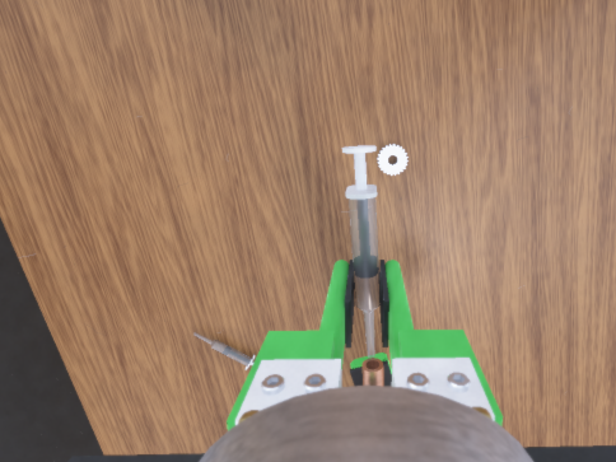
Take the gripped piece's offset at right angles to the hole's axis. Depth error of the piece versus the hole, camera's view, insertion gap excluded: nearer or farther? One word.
farther
